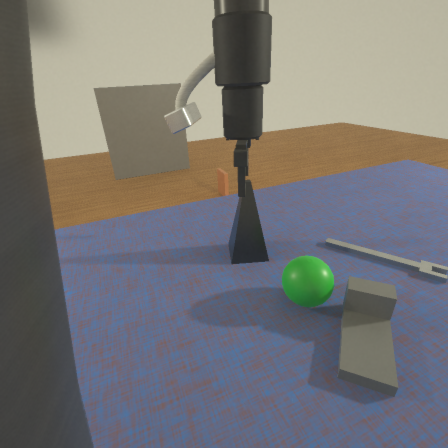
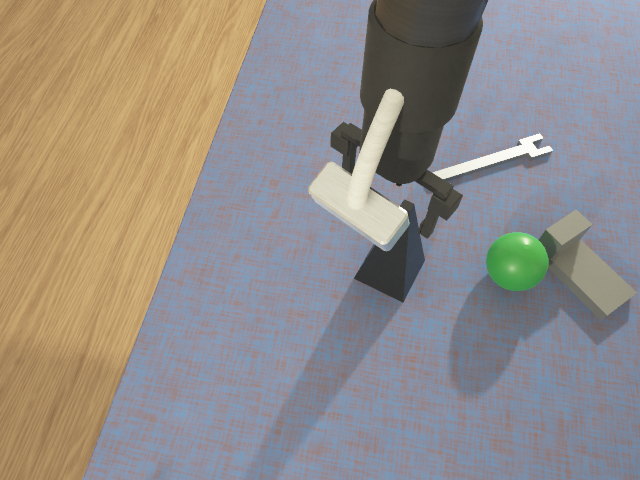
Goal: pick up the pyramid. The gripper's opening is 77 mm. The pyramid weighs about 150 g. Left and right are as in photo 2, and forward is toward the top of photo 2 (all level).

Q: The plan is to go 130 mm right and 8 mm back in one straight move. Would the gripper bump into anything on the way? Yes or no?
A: No
